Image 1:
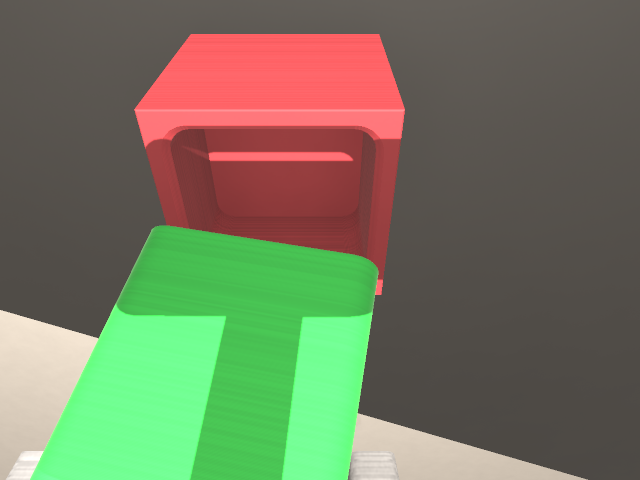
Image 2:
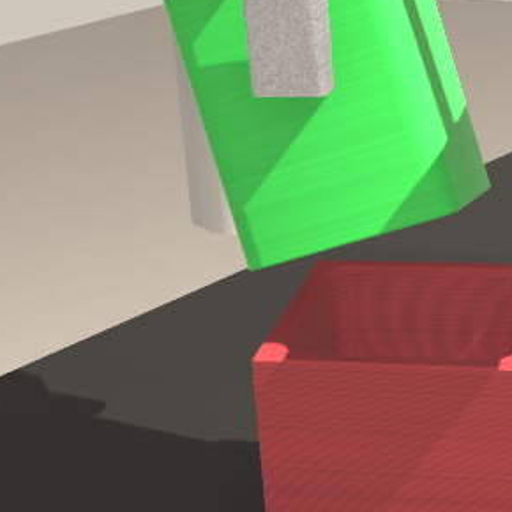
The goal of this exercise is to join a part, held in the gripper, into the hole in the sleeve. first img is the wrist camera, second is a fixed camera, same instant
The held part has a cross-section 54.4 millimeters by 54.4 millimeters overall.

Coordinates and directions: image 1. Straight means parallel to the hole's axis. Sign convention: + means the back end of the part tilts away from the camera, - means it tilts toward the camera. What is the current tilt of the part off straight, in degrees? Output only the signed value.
+19

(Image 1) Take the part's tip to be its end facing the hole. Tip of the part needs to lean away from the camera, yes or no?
Yes

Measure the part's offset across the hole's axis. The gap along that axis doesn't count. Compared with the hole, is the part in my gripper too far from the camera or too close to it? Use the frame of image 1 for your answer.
It's too far from the camera.

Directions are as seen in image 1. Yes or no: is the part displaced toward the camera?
No

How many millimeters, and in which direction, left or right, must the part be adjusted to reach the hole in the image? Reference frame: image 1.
1.1 mm, left

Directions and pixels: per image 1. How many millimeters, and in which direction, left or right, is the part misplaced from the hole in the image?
1.1 mm, right

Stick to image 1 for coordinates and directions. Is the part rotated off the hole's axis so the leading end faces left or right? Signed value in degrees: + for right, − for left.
+9

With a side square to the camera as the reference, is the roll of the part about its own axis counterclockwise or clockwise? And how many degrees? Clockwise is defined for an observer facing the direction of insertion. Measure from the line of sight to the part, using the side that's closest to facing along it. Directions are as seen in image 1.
counterclockwise, 14 degrees
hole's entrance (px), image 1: (277, 218)
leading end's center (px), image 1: (272, 293)
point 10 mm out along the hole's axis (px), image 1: (275, 239)
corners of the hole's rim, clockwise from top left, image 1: (163, 132), (378, 132), (364, 283), (200, 283)
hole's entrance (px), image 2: (414, 308)
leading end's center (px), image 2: (374, 227)
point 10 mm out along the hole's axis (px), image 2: (412, 272)
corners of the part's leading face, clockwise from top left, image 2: (242, 274), (306, 239), (494, 185), (456, 212)
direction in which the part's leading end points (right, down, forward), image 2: [0.30, 0.95, 0.09]
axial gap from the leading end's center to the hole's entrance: 21.7 mm
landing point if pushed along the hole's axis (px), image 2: (379, 307)
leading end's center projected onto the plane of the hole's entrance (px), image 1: (278, 241)
